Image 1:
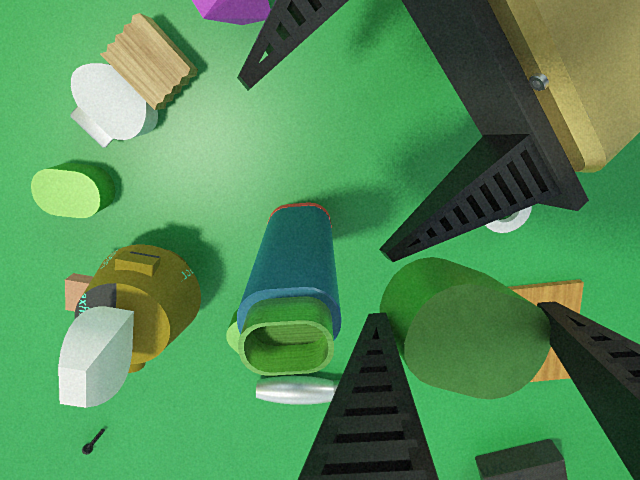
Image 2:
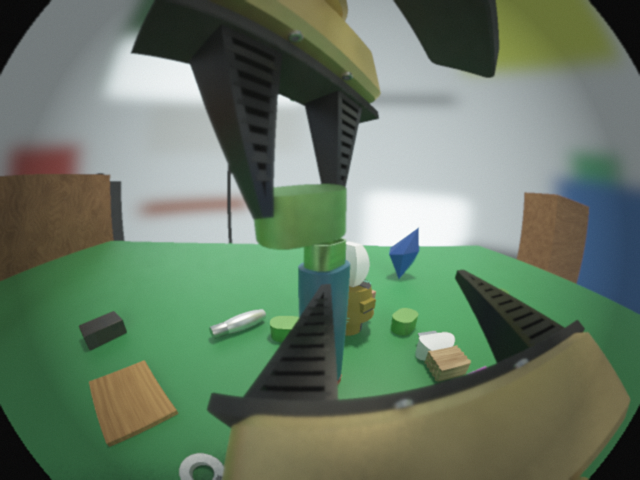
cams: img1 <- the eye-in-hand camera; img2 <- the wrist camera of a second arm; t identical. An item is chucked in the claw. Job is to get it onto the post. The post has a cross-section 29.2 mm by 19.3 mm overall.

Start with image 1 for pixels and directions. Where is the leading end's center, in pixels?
(443, 309)

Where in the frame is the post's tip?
(286, 348)

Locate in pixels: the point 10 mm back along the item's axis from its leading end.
(463, 328)

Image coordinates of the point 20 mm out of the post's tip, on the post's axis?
(280, 396)

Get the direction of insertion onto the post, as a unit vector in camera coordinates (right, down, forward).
[0.01, -0.36, 0.93]

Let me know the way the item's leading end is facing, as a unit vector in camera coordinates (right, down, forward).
[-0.15, -0.28, 0.95]

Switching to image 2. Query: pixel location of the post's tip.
(325, 240)

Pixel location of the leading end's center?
(301, 234)

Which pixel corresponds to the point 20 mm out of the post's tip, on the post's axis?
(326, 206)

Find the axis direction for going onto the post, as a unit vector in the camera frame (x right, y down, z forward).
[-0.02, 0.98, 0.19]

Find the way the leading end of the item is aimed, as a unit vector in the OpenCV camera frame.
[0.01, 0.93, 0.36]

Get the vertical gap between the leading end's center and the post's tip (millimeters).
11.4

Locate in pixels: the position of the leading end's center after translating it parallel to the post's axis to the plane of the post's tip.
(301, 263)

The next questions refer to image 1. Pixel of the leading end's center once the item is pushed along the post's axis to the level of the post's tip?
(431, 287)

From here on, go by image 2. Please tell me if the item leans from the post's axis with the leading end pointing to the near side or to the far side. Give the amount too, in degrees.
10° to the far side

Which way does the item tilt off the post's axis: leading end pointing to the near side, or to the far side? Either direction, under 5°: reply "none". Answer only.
far side

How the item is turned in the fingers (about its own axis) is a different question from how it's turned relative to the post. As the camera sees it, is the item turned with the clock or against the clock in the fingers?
with

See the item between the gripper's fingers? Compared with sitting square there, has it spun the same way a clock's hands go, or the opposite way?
It has spun the same way as a clock's hands, by 26°.

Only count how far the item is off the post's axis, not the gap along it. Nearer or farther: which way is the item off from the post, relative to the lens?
Nearer

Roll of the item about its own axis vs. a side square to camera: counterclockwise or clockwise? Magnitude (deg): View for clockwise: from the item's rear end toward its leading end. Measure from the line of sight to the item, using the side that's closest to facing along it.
23° counterclockwise

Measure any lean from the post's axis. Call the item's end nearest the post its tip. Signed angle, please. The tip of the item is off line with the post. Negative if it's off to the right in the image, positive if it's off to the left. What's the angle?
-2°

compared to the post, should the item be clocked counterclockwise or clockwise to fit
counterclockwise

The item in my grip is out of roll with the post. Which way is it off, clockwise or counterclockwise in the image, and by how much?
Clockwise, by 26°.

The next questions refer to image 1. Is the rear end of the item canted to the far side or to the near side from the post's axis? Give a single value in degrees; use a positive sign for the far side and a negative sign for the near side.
-3

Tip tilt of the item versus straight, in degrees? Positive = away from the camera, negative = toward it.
+3°
